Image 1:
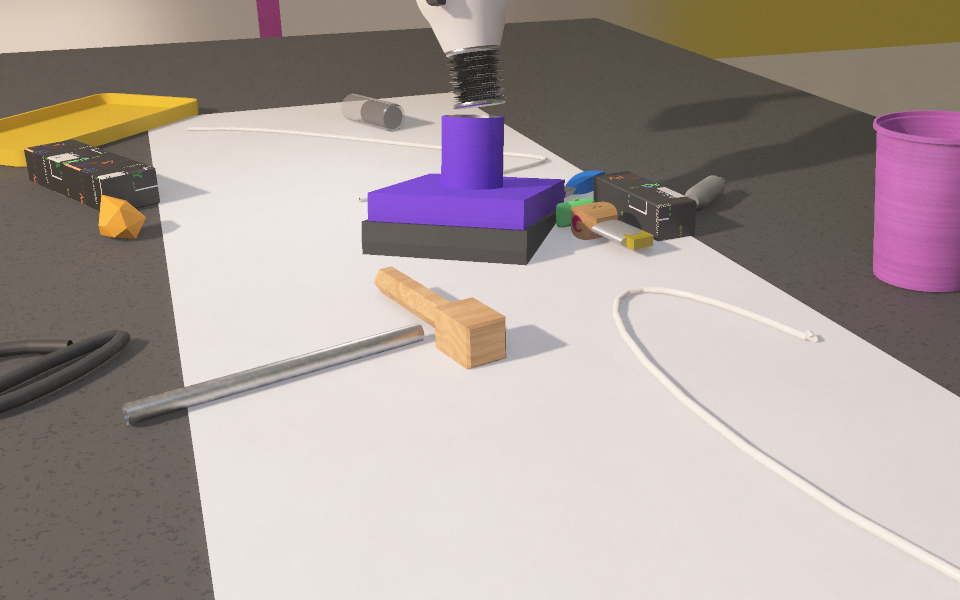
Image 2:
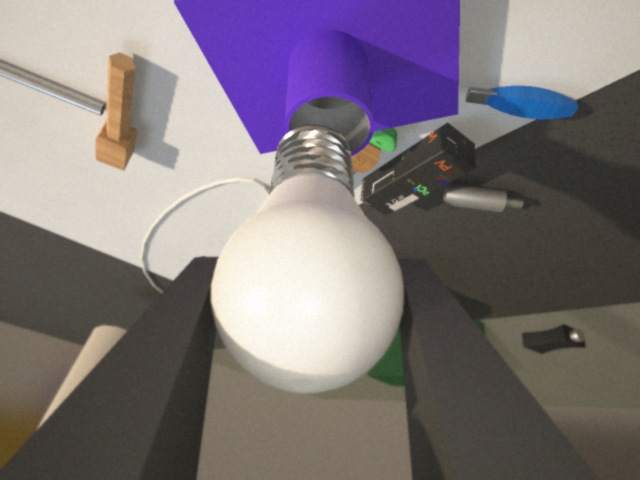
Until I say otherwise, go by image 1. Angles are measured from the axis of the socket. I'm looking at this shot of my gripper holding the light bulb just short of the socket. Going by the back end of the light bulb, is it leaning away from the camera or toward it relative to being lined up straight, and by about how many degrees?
Away from the camera, 4°
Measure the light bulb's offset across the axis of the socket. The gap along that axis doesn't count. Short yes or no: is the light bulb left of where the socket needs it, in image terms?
No
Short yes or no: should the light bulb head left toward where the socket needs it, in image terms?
Yes
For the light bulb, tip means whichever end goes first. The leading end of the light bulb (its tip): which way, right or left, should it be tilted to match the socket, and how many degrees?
Left, 8°
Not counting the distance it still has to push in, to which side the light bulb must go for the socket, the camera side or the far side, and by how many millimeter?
To the far side, 7.9 mm.
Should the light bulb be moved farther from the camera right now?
Yes
